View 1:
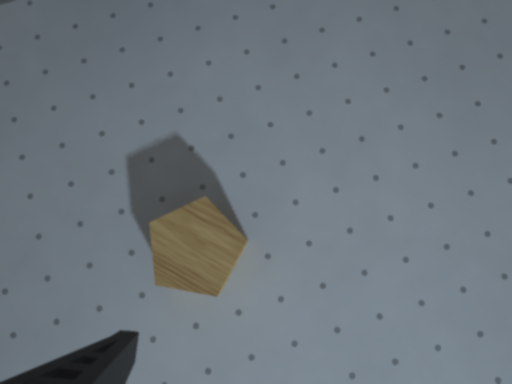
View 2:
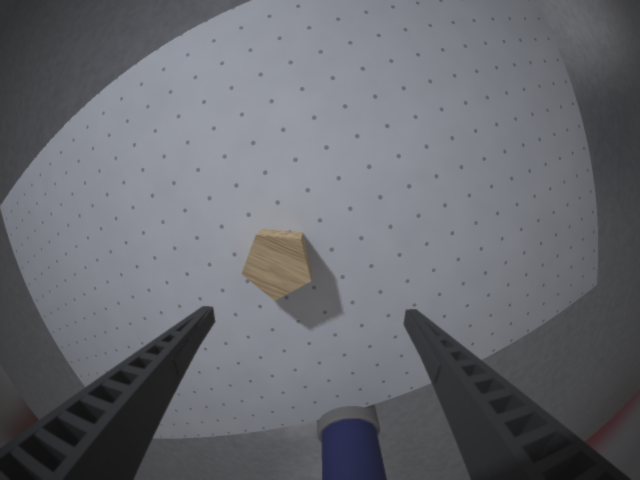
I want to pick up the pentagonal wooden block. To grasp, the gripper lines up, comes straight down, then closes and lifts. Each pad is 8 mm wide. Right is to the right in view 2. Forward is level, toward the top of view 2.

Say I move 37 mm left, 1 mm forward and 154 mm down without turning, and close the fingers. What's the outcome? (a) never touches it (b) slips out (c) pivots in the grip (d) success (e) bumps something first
d

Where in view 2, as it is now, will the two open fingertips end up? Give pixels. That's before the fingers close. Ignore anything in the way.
(233, 235) and (318, 236)

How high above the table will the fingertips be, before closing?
13 mm

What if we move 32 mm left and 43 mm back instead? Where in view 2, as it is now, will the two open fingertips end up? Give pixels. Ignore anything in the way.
(175, 377) and (330, 390)

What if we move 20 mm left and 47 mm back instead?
(195, 385) and (352, 395)

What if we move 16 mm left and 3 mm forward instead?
(182, 306) and (369, 313)

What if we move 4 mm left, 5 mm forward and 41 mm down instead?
(231, 271) and (378, 273)
